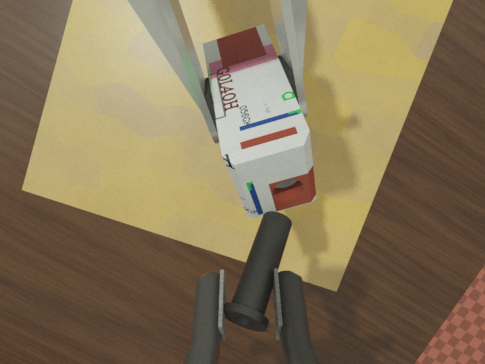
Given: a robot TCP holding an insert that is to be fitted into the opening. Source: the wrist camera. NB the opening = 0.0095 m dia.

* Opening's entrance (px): (288, 190)
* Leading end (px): (277, 220)
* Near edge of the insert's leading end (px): (275, 211)
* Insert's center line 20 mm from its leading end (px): (257, 279)
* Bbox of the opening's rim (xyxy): [272, 179, 304, 200]
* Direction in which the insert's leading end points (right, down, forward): [0.33, -0.75, 0.57]
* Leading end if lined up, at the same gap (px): (290, 197)
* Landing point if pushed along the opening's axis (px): (275, 214)

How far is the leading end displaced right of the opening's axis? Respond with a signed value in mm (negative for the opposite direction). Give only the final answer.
-6

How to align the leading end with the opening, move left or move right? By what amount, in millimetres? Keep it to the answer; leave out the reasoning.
Right, 6 mm

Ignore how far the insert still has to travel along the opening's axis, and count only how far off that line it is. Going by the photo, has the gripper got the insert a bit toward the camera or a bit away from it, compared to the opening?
A bit away from the camera, 10 mm.

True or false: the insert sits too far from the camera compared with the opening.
True

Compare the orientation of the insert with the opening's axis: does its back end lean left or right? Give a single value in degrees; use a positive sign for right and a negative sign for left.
-28

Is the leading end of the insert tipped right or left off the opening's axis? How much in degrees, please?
Right, 28 degrees
